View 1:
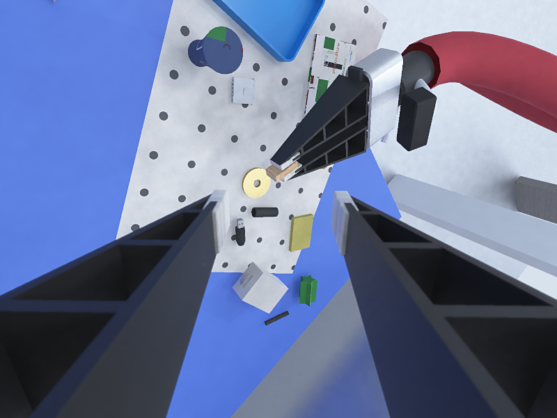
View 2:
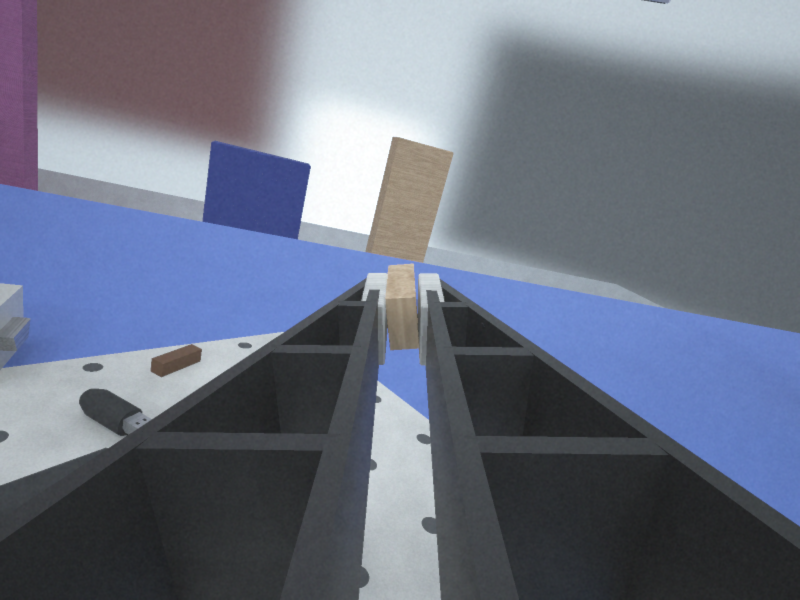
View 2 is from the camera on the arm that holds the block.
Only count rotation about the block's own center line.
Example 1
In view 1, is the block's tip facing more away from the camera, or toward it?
Toward
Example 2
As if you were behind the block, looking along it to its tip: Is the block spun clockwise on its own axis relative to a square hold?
No
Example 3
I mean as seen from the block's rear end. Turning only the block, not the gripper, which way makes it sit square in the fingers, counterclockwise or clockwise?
Clockwise
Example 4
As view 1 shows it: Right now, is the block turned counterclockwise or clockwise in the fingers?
Clockwise
